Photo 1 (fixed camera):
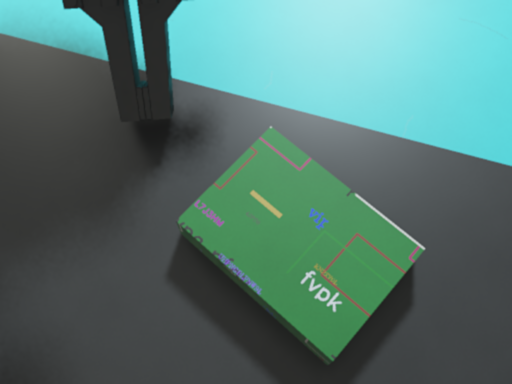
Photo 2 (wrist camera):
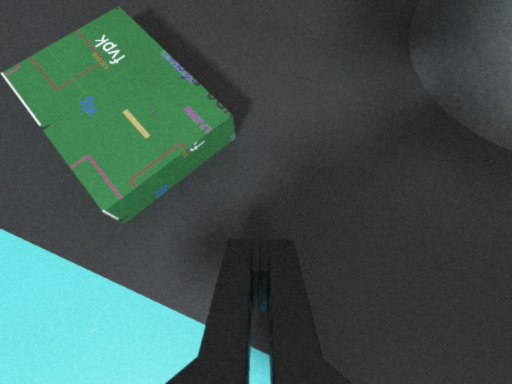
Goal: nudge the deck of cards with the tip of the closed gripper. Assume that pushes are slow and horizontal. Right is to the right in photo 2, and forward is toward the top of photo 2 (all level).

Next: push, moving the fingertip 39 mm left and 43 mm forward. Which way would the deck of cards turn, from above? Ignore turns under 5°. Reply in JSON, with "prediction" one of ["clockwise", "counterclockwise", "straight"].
{"prediction": "straight"}

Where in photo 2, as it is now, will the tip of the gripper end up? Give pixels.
(160, 150)
